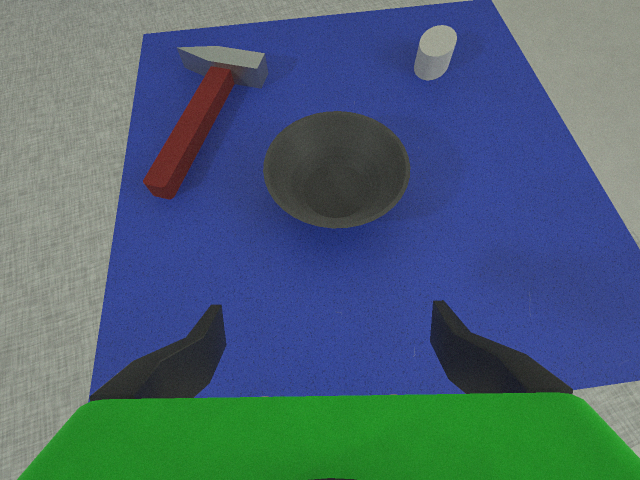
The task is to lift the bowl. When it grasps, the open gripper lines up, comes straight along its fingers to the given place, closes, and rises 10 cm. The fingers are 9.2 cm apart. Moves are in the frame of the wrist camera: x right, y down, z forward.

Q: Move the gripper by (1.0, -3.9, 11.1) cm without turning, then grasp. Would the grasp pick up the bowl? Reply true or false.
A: false
